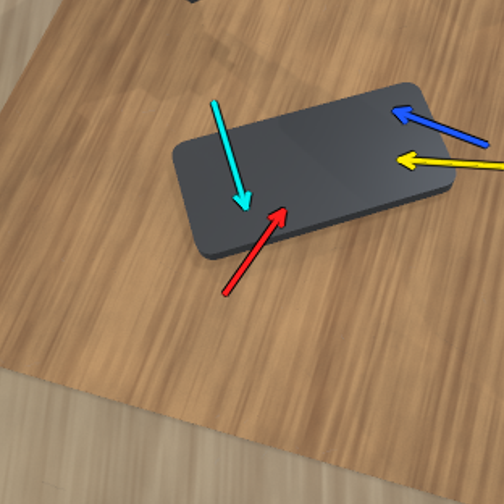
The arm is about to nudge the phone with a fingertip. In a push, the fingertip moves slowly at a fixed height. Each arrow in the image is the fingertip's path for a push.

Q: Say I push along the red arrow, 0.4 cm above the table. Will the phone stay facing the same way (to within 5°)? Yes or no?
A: No
